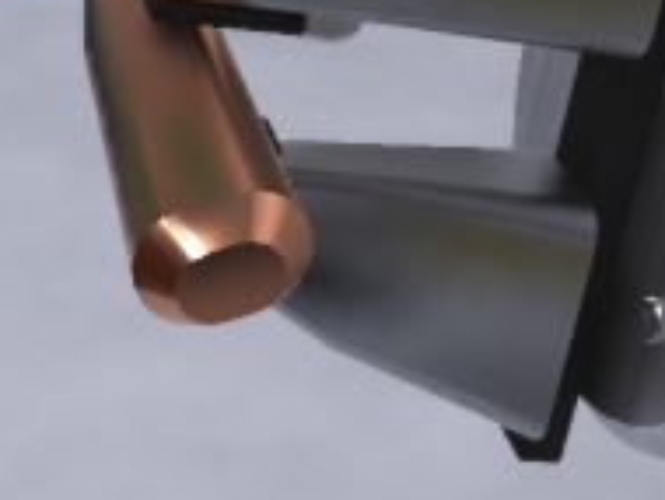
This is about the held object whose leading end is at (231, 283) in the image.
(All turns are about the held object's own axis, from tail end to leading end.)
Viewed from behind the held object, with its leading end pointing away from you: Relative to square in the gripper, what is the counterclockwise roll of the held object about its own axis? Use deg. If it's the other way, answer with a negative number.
-24

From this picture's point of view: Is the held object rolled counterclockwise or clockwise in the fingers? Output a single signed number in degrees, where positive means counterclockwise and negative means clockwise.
24

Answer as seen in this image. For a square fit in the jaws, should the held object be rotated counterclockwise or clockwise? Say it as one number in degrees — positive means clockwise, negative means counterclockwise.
24

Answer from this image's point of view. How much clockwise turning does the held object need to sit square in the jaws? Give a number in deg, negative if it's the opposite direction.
24
